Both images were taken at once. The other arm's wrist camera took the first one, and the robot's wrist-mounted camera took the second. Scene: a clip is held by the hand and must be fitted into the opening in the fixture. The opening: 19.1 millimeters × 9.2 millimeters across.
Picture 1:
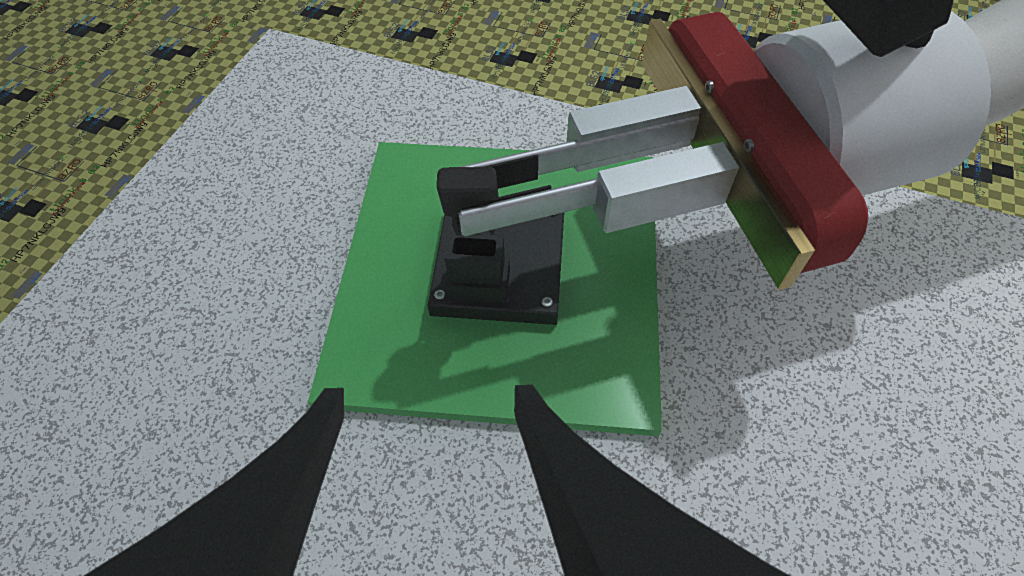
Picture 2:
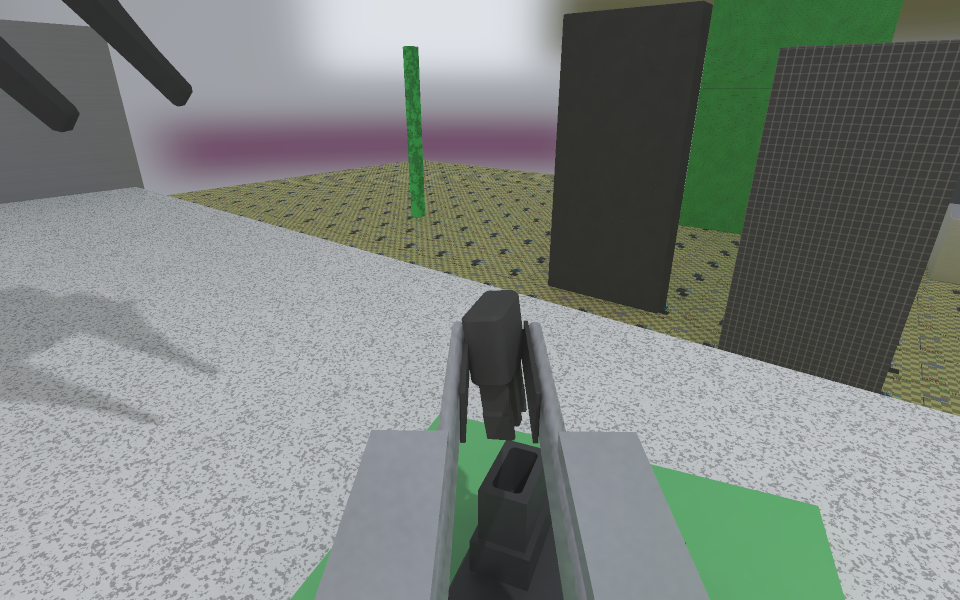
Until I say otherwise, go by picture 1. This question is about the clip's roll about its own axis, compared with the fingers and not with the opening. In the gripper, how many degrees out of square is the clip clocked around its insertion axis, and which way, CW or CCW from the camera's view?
17° CW
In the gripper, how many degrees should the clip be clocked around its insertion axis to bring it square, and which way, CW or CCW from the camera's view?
17° CCW
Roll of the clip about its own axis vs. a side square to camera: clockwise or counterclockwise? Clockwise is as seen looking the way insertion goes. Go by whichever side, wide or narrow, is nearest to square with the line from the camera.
clockwise
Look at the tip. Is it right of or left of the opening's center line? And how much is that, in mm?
right, 1.4 mm
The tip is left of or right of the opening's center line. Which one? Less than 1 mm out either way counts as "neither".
right
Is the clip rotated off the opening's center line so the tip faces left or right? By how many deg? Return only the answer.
right, 2°
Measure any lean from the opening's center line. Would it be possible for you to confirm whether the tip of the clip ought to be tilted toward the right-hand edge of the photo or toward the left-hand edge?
It ought to be tilted toward the left-hand edge.
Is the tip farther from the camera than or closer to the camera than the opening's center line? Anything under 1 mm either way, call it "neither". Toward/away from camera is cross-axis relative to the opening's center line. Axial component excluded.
closer
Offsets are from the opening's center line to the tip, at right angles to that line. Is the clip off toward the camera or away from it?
toward
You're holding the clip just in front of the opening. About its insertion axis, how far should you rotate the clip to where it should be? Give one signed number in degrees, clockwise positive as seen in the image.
+5°
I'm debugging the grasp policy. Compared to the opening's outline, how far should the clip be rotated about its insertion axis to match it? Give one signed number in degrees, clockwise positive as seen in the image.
5°
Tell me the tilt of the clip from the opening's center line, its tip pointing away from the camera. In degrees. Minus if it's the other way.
9
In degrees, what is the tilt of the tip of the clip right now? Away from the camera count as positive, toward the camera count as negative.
+9°
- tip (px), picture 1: (475, 227)
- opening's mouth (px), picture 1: (474, 246)
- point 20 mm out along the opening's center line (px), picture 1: (471, 218)
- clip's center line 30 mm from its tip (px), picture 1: (468, 188)
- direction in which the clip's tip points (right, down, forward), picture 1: [0.04, 0.40, 0.92]
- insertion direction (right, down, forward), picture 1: [0.02, 0.53, 0.84]
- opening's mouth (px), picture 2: (515, 469)
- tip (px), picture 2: (507, 423)
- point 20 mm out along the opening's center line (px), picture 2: (517, 414)
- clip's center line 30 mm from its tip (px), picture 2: (494, 327)
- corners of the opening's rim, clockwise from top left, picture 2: (511, 446), (539, 453), (520, 495), (490, 486)
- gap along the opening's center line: 17.5 mm
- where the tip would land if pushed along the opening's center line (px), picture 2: (506, 471)
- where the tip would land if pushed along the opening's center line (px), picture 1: (478, 251)
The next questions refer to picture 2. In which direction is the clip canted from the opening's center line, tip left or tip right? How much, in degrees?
right, 8°
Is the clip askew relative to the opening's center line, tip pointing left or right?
right
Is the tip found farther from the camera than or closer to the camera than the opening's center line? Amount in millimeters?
closer, 1.2 mm
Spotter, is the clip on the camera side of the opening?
Yes
